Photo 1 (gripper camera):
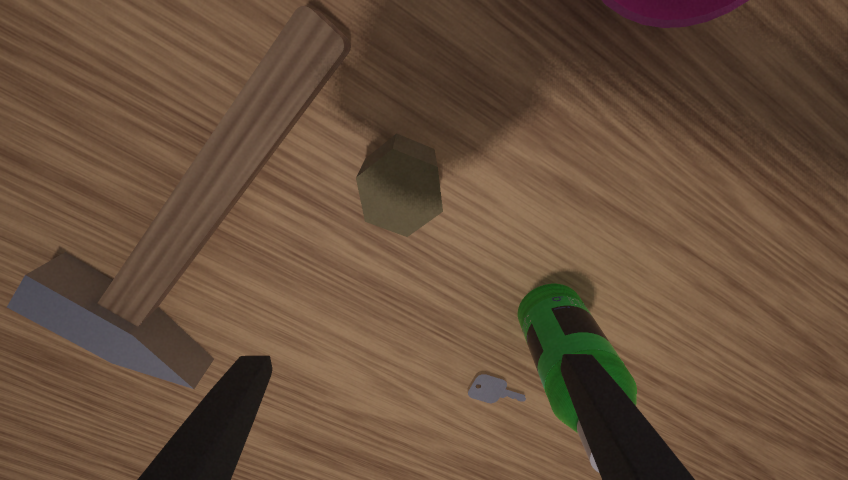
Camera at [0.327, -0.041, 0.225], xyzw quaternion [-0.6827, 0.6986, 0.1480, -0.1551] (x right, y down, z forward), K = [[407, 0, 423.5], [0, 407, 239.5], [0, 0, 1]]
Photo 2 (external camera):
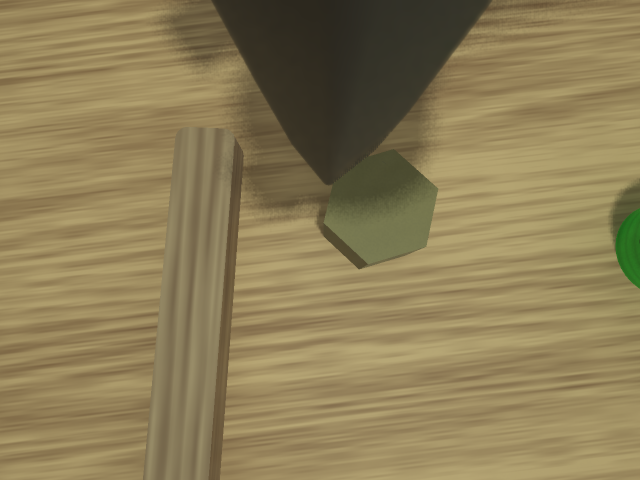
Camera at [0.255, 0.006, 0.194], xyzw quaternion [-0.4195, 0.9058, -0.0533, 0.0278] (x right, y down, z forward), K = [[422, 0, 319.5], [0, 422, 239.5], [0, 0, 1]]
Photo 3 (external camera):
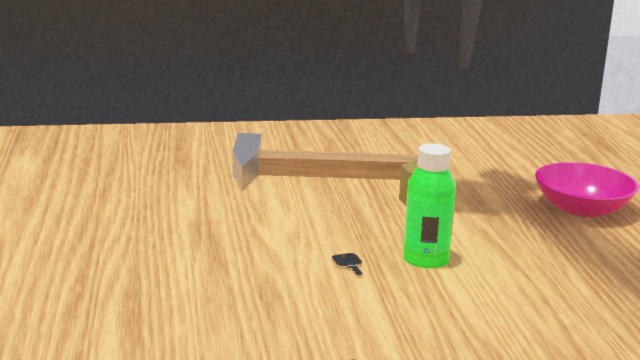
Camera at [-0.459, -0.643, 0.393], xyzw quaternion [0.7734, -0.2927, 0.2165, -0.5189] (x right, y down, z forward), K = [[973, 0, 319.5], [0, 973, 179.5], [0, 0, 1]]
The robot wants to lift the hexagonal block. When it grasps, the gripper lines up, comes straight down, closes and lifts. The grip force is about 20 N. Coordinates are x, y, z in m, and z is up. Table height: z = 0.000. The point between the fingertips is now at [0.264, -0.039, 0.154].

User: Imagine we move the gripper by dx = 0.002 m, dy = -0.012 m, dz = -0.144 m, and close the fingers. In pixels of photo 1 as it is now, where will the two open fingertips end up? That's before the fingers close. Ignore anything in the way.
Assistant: [378, 174] and [498, 175]

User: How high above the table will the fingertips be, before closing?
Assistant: 0.010 m

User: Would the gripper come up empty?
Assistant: Yes
